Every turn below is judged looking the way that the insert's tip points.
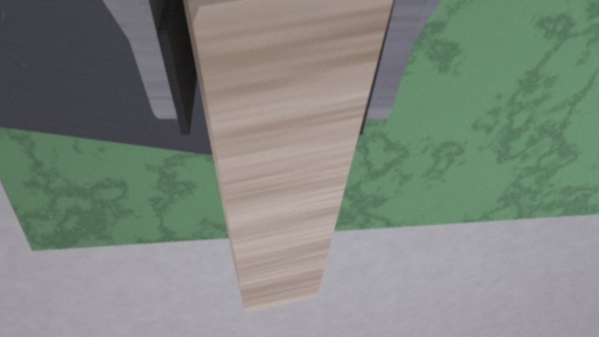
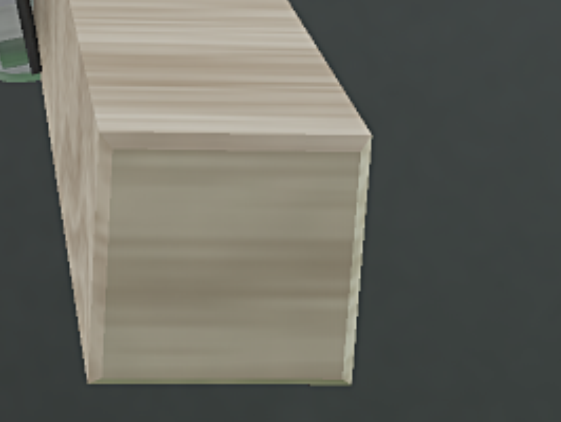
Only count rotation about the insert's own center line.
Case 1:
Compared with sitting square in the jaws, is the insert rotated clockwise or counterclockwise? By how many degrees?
14° counterclockwise
